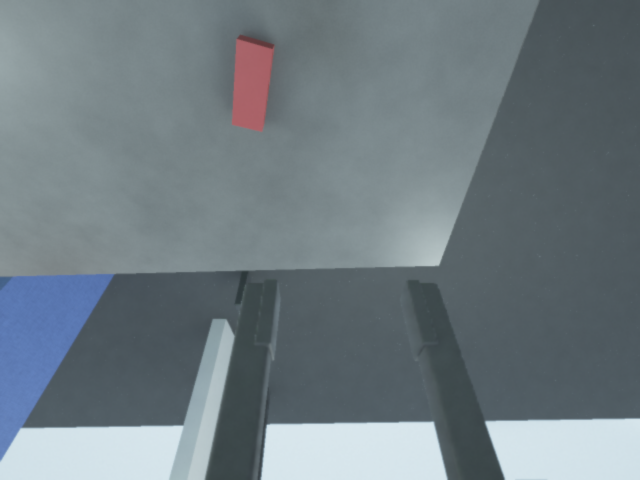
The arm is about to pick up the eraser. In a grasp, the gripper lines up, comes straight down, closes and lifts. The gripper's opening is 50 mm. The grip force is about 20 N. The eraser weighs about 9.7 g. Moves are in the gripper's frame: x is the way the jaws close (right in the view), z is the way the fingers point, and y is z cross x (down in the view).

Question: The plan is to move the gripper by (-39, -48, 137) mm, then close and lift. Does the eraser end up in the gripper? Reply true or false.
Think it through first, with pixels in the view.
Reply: Open fingertips: (229, 59) and (311, 59)
Their height above the table: 5 mm
Way in: clear.
The fingers overlap it by 6 mm from their tips.
Width at the pads: 25 mm
Once gripped, the pads press on it about 5° from head-on.
Weight: about 9.7 g
Center of mass: (252, 87), 16 mm horizontally from the middle of where it's gripped
The pads can hold that.
Answer: true

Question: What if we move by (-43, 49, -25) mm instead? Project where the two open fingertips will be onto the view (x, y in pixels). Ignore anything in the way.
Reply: (189, 398) and (299, 398)

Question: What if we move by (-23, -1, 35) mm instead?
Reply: (237, 228) and (340, 228)

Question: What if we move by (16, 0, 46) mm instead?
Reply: (318, 216) and (416, 216)
